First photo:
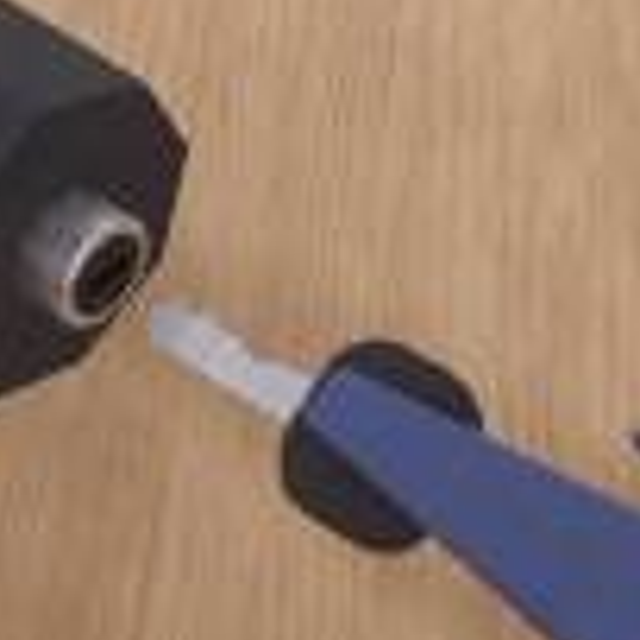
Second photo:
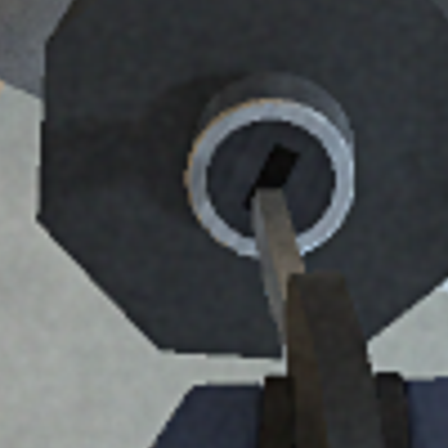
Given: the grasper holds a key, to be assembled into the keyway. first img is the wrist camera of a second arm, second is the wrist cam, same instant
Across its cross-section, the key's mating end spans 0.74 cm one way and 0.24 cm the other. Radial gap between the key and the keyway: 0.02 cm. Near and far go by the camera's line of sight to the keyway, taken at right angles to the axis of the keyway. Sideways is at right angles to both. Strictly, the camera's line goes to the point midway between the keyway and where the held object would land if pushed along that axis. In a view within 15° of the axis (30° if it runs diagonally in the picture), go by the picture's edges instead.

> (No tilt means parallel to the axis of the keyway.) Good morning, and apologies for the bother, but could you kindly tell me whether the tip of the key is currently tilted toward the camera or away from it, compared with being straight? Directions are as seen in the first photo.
Away

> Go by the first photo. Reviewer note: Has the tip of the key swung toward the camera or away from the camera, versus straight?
The tip has swung 8° away from the camera.

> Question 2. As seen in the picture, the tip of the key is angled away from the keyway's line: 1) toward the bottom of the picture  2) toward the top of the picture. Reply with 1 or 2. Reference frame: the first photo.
1

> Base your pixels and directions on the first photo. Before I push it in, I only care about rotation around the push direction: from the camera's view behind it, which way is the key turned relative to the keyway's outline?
Counterclockwise

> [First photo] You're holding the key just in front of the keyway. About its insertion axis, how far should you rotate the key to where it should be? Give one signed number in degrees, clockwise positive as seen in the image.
+28°
